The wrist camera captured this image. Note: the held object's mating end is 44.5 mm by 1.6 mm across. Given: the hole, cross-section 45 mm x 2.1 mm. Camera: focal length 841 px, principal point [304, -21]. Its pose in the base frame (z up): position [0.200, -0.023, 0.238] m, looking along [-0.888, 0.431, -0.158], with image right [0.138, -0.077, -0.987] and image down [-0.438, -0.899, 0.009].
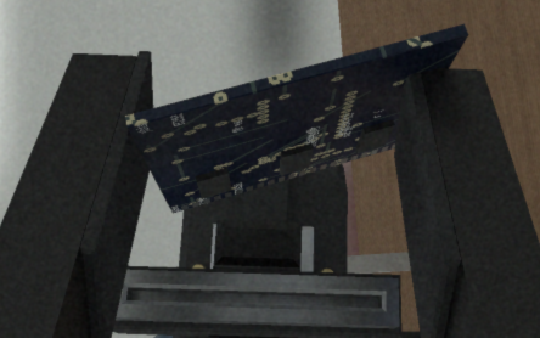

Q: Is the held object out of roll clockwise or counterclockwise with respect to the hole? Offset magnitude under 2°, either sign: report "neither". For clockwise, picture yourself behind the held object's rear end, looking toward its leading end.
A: counterclockwise

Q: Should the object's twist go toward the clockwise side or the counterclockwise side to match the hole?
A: clockwise

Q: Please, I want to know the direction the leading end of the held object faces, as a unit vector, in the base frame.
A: [-1.00, 0.00, -0.09]

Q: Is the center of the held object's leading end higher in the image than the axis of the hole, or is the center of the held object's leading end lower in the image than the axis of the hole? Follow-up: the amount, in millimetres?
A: higher, 21.3 mm

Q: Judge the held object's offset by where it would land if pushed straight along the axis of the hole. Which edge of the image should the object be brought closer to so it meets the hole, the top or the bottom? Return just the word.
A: bottom

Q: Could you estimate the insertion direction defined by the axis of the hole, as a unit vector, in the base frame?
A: [-0.99, 0.00, -0.10]

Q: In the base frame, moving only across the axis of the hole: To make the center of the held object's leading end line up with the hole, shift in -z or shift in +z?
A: +z

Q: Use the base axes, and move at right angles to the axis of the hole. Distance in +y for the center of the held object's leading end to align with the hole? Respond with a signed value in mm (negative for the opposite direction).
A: -20.7

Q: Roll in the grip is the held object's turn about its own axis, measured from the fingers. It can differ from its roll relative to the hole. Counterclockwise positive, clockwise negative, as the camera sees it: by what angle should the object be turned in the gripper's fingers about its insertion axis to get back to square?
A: -18°

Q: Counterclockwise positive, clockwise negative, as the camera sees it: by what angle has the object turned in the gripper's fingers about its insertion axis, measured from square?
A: 18°

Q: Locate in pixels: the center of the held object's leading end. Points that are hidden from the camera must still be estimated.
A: [289, 174]

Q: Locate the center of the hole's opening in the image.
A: [254, 297]

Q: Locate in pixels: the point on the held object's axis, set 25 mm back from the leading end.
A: [293, 139]

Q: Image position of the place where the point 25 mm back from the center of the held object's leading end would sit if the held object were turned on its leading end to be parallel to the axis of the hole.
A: [292, 139]

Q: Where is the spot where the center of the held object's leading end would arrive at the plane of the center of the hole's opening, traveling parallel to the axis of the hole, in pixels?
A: [289, 176]
